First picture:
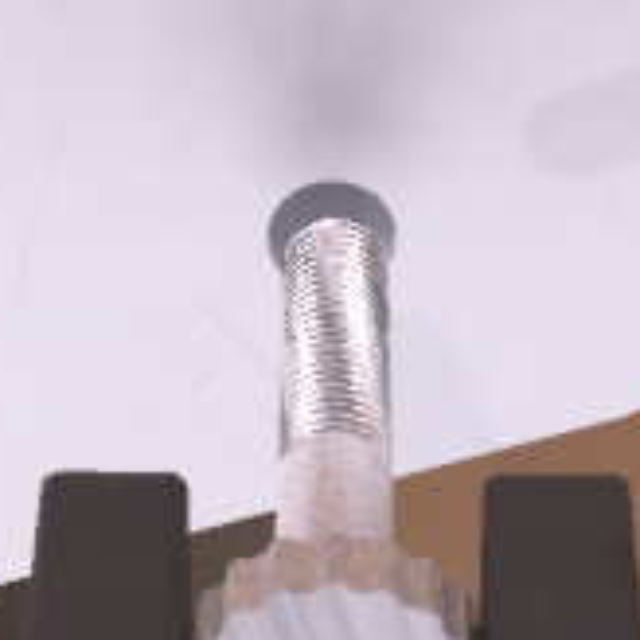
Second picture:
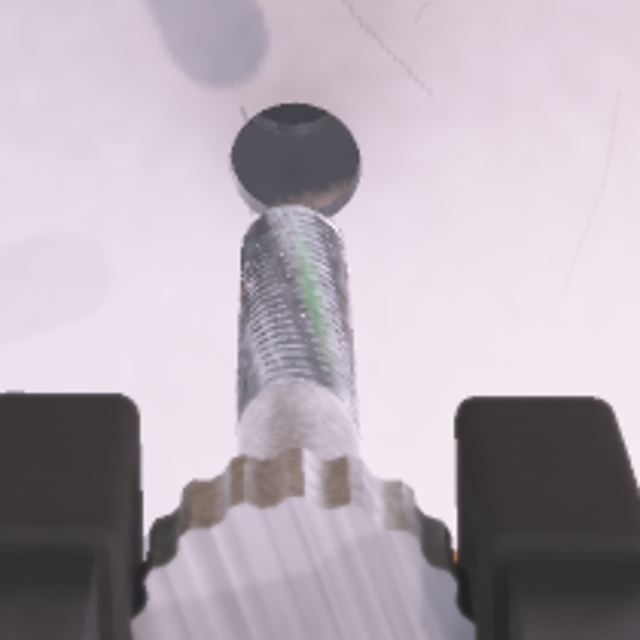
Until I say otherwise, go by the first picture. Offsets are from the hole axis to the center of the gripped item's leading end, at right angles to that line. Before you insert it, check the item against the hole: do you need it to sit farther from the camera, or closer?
Farther
